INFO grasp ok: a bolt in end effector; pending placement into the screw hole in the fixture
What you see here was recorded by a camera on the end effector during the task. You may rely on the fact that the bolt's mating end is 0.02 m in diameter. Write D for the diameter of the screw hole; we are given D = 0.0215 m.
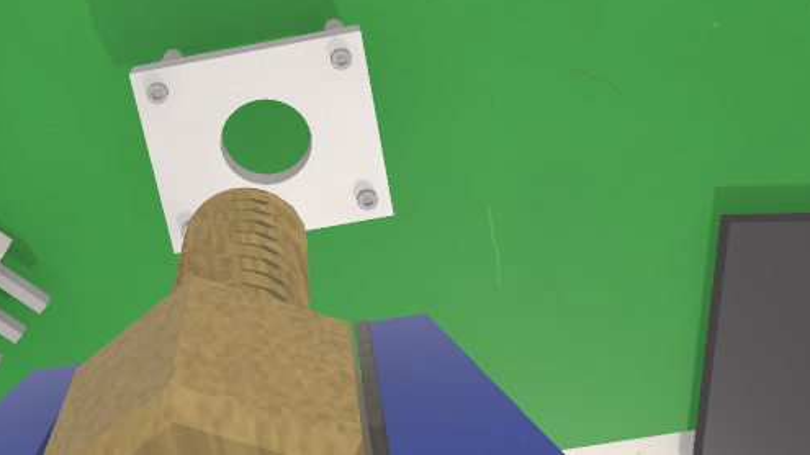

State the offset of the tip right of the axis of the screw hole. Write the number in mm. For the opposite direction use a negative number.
-2.5

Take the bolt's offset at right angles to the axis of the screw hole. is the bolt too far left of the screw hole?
yes

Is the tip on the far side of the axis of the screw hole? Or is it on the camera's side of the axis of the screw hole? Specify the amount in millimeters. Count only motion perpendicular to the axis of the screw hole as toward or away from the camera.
8.1 mm to the camera's side

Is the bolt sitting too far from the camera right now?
No

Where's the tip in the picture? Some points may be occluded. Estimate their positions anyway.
(246, 240)

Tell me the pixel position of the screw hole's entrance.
(266, 142)

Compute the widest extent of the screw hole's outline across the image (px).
92

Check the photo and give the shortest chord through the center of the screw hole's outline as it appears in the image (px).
85

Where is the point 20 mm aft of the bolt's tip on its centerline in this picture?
(238, 317)

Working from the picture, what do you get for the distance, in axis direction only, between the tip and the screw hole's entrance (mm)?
58.9

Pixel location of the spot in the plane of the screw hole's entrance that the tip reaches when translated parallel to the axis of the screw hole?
(258, 109)

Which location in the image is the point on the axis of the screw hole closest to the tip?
(258, 286)
